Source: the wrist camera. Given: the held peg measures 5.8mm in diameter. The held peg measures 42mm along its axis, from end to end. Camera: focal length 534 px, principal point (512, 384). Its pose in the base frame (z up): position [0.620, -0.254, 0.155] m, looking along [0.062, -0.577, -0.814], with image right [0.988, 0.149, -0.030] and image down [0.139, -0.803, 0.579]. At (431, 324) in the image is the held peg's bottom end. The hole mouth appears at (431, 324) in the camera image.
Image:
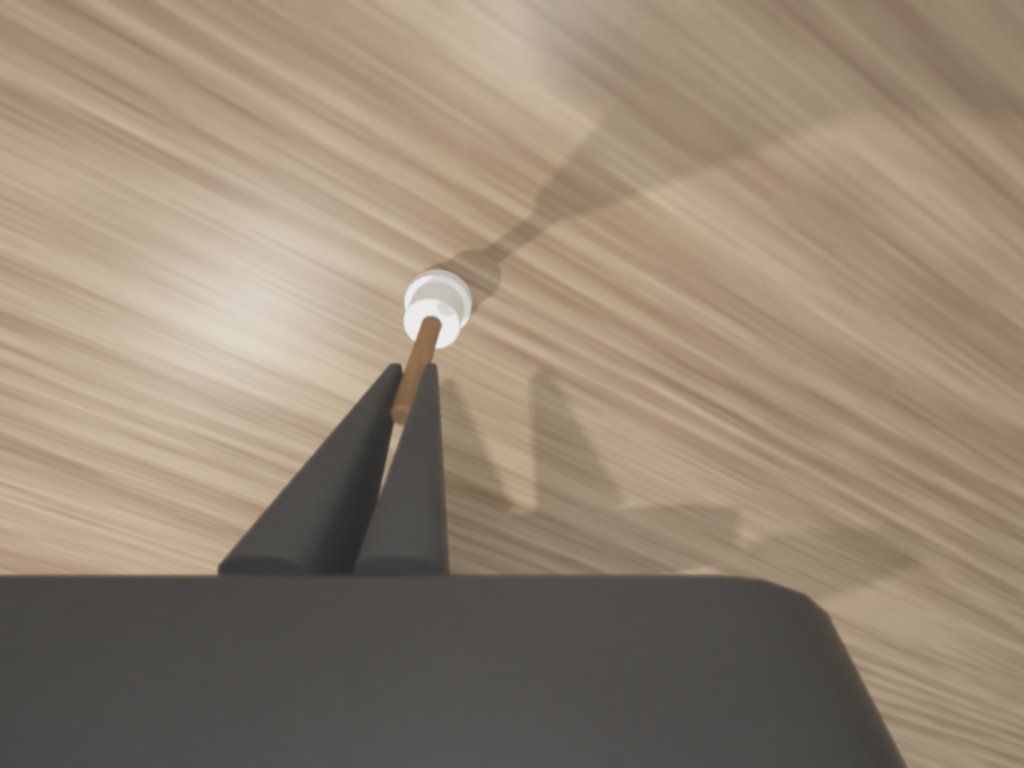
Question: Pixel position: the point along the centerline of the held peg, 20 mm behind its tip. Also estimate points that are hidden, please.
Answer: (419, 362)

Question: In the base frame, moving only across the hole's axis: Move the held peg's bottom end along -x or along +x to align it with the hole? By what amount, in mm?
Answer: 0.5 mm -x

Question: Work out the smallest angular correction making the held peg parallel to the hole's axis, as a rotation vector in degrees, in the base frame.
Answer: [0, 0, 0]

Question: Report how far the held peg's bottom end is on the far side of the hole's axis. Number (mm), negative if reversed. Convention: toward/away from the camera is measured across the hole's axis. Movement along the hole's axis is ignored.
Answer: -3.1

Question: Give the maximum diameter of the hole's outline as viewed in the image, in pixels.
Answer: 21

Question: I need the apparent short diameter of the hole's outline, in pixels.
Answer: 18

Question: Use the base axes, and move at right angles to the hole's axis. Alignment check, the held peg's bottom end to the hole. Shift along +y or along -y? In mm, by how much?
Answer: 3.1 mm -y

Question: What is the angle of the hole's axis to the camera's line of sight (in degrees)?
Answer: 31

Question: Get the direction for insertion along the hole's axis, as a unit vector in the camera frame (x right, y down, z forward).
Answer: [0.03, -0.58, 0.81]

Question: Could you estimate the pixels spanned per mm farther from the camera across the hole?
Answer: 2.9

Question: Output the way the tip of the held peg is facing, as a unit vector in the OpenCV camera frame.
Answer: [0.03, -0.58, 0.82]

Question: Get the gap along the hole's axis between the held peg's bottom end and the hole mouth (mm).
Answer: 5.0

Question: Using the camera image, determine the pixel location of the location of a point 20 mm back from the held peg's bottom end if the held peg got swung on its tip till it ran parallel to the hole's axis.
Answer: (419, 362)

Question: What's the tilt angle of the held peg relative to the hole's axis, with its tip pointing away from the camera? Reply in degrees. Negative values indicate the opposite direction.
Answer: 0

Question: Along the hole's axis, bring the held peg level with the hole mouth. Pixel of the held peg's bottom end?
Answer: (434, 316)
